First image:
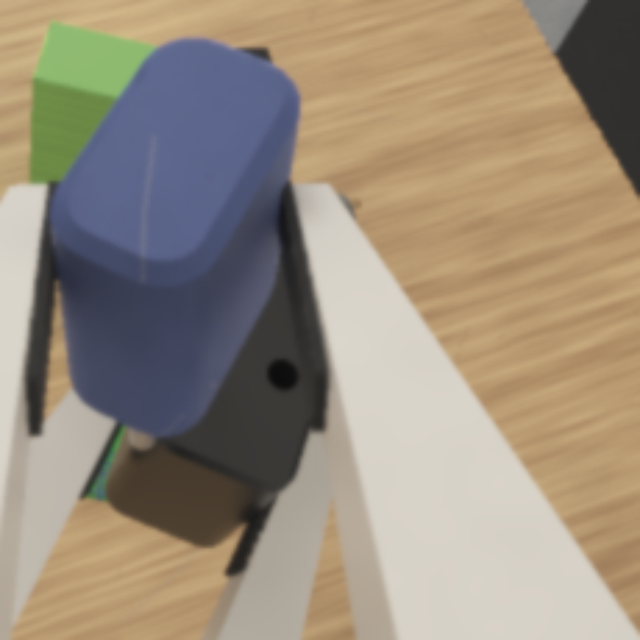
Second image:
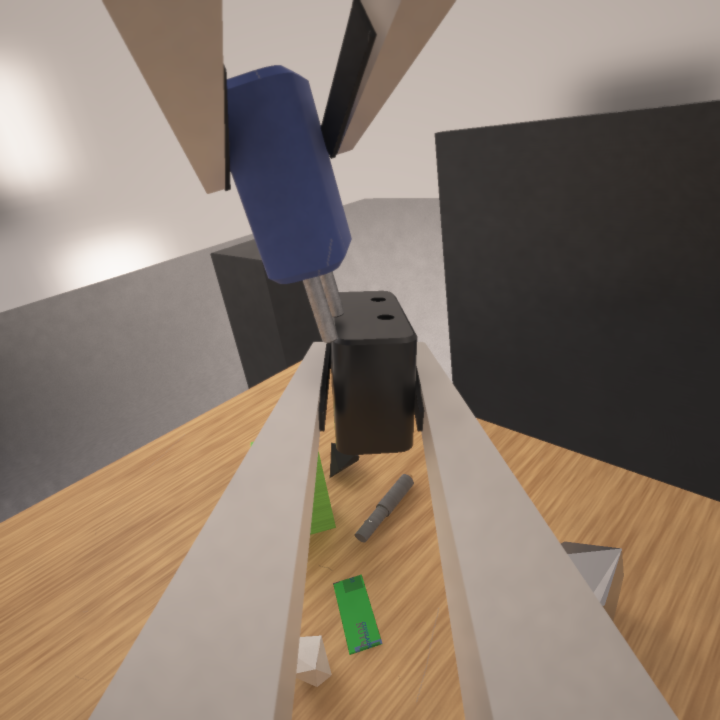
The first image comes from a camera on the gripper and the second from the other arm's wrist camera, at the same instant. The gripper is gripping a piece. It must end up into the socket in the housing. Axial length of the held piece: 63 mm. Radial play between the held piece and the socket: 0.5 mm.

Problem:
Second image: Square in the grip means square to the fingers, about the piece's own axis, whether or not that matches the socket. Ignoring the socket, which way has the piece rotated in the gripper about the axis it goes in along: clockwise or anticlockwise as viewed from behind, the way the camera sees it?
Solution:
clockwise
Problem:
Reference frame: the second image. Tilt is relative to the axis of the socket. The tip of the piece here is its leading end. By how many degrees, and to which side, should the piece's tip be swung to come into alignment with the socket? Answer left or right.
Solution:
14 degrees, left
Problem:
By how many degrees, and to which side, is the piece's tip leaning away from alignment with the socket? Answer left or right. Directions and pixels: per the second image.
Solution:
14 degrees, right
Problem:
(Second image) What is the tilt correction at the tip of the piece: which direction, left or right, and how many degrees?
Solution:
Left, 14°
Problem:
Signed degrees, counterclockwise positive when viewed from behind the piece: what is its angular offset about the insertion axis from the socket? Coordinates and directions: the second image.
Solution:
-9
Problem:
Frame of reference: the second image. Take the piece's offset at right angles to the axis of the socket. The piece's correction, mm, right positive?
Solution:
14.3 mm
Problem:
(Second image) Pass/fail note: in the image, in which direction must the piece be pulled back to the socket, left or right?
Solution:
Right
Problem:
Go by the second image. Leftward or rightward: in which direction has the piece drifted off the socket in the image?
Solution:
Leftward
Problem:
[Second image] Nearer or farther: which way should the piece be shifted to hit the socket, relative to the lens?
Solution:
Farther
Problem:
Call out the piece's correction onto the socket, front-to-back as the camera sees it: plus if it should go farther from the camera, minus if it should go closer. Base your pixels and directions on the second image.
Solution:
+20.3 mm
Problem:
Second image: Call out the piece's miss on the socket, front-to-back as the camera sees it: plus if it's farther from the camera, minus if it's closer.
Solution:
-20.3 mm
